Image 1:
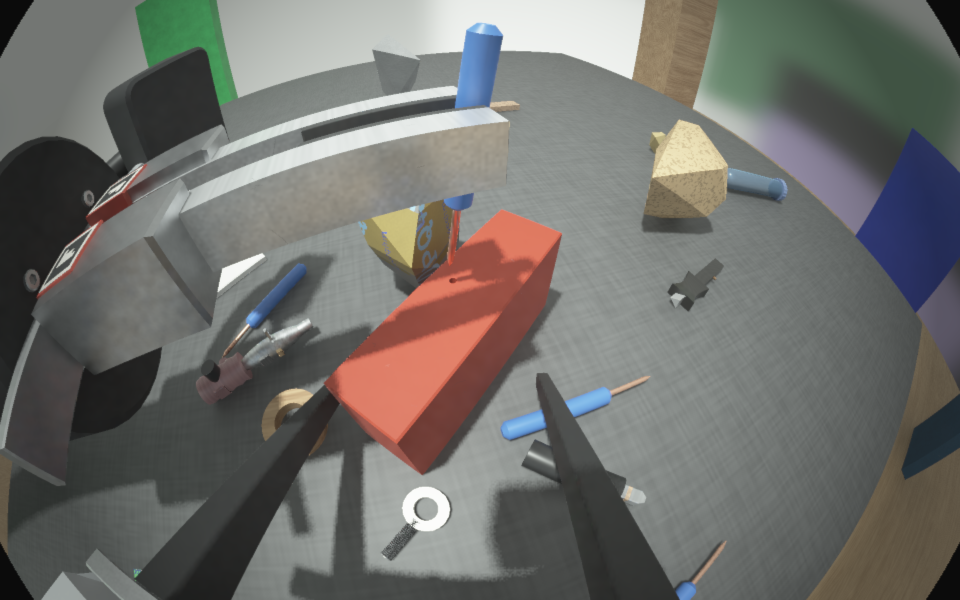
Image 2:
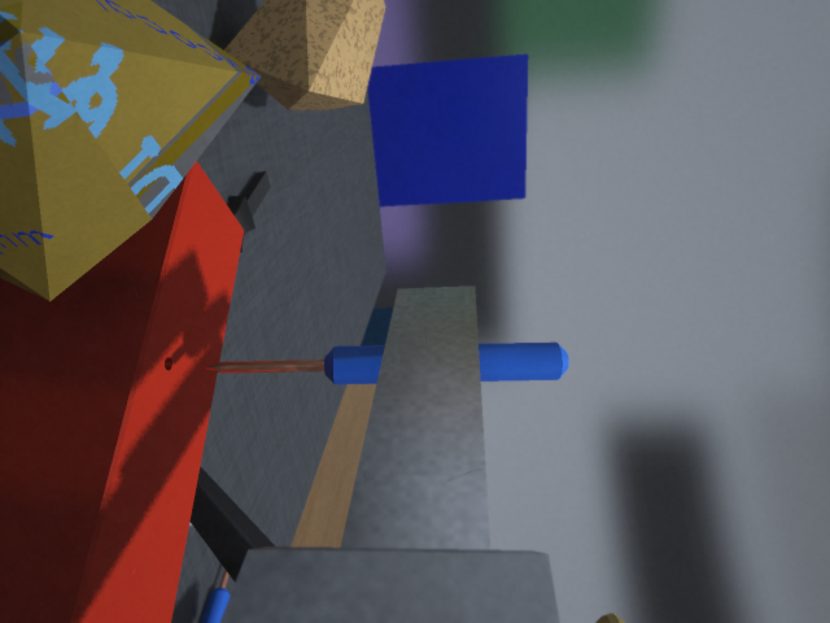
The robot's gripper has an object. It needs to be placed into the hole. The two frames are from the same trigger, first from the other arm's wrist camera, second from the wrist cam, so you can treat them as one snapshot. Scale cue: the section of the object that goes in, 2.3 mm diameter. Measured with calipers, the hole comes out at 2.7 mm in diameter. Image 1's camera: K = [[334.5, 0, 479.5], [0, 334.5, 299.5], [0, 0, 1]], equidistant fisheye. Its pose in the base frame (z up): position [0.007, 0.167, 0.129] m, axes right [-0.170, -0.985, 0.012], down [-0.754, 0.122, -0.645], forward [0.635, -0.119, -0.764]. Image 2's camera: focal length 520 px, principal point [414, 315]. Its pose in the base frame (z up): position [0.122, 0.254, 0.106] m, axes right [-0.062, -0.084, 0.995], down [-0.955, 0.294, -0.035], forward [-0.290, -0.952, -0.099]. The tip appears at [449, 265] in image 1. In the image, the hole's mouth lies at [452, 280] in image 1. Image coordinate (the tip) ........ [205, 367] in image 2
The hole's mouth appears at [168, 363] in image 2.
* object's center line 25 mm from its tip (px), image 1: [458, 202]
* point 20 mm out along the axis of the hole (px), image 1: [449, 234]
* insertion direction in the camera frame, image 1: [-0.01, 0.65, 0.76]
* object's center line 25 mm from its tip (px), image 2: [332, 365]
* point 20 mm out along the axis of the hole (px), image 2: [265, 361]
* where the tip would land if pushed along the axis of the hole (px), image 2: [167, 368]
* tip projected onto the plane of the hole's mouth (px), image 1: [451, 282]
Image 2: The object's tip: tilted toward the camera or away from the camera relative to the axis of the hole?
toward
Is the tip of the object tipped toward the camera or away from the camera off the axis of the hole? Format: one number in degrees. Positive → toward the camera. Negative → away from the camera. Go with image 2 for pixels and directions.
8.3
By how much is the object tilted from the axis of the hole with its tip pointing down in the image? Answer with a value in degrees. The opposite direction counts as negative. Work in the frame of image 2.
-0.4
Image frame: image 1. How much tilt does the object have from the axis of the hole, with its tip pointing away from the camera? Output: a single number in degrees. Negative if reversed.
3.0
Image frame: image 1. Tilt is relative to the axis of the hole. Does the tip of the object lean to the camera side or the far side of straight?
It leans to the far side, by 3.0°.
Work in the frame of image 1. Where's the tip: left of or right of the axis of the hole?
left
